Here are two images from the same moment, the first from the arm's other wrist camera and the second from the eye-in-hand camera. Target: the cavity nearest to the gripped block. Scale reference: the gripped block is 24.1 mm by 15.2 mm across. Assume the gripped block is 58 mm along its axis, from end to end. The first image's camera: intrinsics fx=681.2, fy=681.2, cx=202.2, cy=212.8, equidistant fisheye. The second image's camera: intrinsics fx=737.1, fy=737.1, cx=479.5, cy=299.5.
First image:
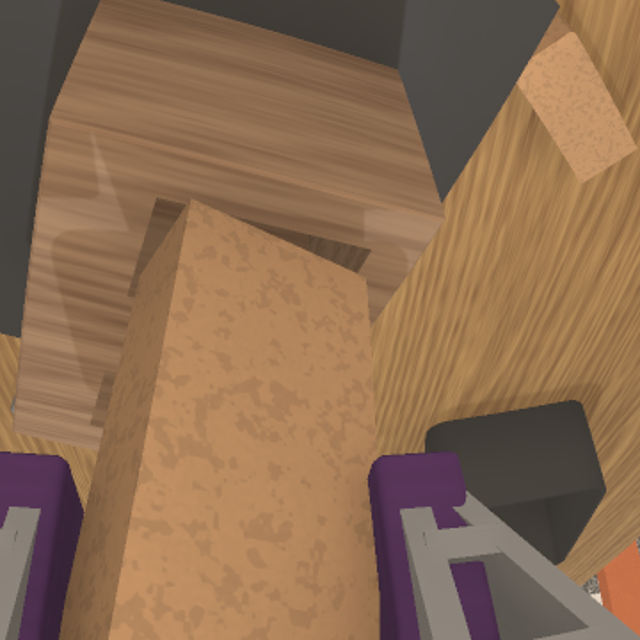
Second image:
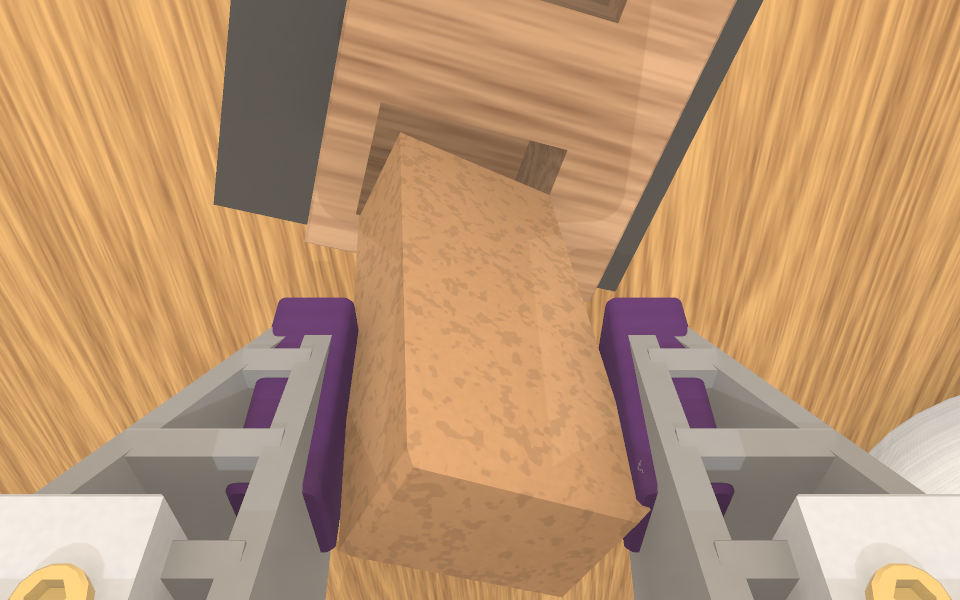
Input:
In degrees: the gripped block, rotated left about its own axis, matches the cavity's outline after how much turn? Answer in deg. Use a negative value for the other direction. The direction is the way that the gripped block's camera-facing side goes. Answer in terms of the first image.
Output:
11
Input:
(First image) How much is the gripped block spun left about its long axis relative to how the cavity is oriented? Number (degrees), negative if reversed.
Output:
-11
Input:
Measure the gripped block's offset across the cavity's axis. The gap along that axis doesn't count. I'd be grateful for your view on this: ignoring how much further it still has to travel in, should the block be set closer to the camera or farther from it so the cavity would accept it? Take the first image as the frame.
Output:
farther
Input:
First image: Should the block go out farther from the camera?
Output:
Yes
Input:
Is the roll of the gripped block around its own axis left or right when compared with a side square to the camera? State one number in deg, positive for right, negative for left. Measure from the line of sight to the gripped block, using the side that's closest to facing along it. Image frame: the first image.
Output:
26
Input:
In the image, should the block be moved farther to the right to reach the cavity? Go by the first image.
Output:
No
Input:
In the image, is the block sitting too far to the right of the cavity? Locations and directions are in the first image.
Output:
Yes
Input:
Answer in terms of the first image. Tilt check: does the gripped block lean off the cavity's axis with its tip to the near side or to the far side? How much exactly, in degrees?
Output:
1° to the far side
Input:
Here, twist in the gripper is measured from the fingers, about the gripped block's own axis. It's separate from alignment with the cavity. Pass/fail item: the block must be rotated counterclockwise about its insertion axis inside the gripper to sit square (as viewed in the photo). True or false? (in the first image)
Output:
True
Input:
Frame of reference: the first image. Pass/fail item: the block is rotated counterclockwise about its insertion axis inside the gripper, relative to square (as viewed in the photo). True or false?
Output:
False
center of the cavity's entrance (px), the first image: [244, 274]
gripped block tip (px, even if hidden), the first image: [251, 271]
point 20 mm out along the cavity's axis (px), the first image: [241, 406]
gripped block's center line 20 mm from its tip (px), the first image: [240, 406]
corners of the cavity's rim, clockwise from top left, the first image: [156, 197], [372, 249], [316, 337], [126, 296]
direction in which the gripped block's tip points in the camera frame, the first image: [0.11, -0.66, 0.74]
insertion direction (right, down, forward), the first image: [0.06, -0.67, 0.74]
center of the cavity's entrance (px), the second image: [459, 183]
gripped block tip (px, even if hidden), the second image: [453, 202]
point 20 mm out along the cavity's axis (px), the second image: [462, 260]
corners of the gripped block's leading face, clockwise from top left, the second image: [403, 137], [539, 194], [497, 260], [367, 211]
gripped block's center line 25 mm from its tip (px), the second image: [467, 308]
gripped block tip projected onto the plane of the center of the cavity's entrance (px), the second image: [453, 197]
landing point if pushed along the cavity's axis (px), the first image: [252, 262]
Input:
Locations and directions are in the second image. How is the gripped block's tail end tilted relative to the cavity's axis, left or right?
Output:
right
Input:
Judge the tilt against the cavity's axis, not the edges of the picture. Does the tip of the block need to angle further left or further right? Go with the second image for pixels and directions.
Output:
Further right
